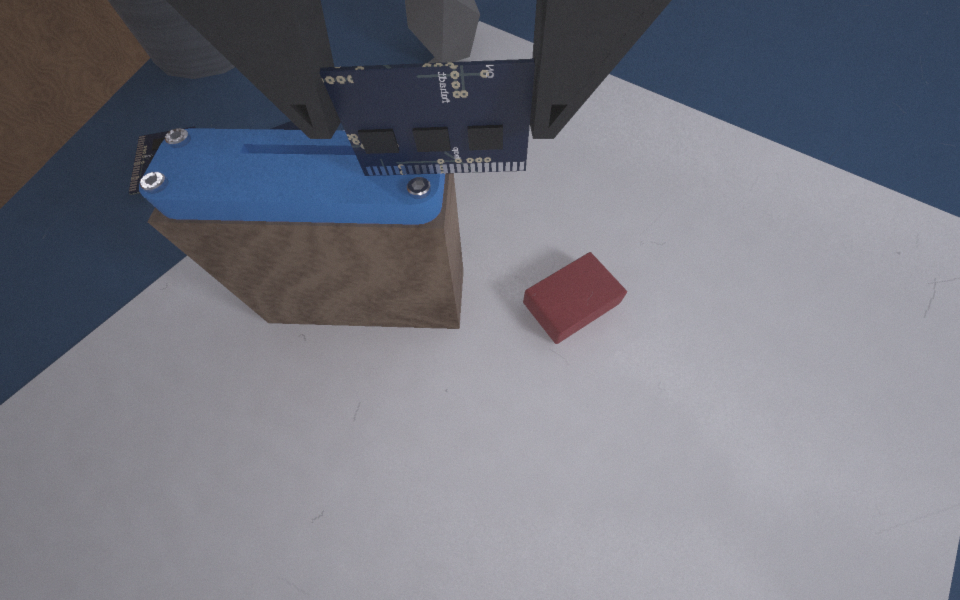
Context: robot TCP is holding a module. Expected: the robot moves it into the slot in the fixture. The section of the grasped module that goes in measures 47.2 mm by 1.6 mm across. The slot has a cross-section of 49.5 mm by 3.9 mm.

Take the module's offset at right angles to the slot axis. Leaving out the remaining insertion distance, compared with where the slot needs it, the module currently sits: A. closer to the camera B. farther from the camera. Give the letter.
A

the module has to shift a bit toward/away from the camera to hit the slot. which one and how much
away, 22 mm

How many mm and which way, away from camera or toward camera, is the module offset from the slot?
22 mm toward the camera.

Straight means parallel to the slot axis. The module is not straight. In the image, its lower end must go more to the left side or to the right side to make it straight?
left

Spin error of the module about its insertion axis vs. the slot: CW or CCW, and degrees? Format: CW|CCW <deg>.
CCW 2

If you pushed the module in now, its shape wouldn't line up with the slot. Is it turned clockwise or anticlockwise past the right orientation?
It's turned anticlockwise past it.

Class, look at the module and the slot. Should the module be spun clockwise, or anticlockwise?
clockwise

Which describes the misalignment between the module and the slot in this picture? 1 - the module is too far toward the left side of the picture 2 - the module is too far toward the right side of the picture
2

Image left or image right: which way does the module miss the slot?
Image right

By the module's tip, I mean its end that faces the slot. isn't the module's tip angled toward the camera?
no
